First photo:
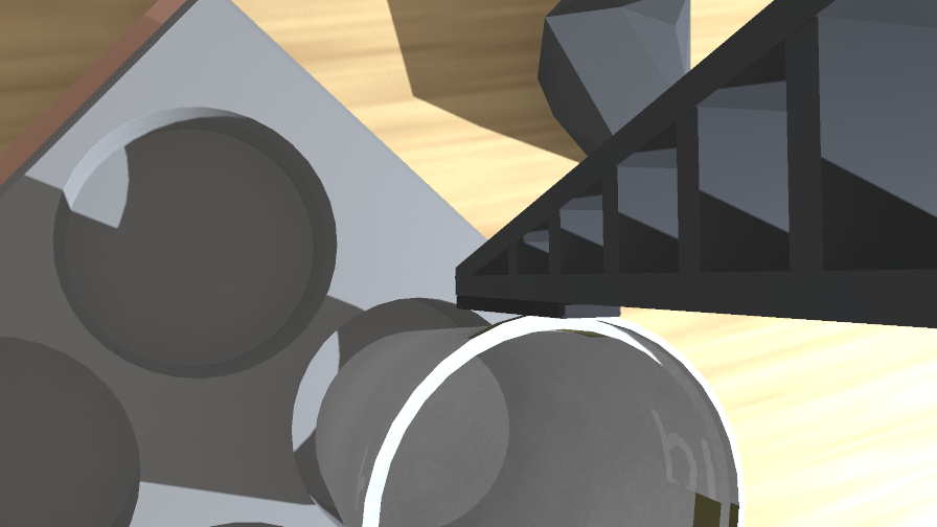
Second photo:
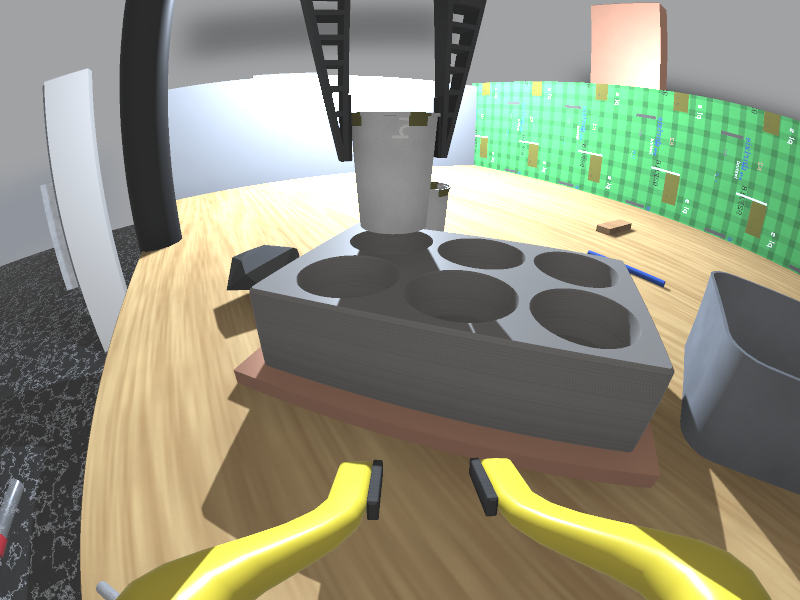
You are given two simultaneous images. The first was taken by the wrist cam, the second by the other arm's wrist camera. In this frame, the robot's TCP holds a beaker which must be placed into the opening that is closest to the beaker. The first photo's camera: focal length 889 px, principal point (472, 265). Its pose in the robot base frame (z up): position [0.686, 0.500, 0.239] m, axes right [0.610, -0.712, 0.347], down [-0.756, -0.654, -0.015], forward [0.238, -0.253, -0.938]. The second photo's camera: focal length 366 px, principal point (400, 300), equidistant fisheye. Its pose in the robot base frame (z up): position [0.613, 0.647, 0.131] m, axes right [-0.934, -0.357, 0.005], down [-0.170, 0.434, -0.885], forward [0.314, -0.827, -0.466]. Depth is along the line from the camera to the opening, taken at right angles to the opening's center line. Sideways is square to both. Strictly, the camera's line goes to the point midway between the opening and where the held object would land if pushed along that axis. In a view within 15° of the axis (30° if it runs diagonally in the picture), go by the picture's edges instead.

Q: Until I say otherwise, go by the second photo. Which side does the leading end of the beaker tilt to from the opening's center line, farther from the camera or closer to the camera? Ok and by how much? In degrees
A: Farther, 1 deg
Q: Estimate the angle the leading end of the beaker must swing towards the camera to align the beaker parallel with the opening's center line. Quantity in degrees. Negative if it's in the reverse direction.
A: 1
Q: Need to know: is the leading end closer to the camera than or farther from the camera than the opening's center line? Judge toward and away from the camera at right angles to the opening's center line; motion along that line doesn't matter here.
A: Closer
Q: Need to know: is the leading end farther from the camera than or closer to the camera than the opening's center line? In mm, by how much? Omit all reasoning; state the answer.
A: Closer, 3.5 mm
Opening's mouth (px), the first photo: (418, 422)
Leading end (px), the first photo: (417, 432)
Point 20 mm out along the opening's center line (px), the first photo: (448, 438)
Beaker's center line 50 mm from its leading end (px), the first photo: (511, 487)
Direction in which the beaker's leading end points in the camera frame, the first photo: [-0.34, 0.01, 0.94]
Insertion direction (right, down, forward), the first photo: [-0.35, 0.02, 0.94]
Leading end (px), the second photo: (393, 224)
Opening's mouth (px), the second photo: (391, 239)
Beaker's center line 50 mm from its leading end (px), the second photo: (393, 144)
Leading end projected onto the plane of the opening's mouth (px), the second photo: (393, 241)
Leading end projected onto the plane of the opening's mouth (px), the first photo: (401, 424)
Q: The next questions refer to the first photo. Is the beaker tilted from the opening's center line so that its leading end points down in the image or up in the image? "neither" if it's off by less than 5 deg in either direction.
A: neither
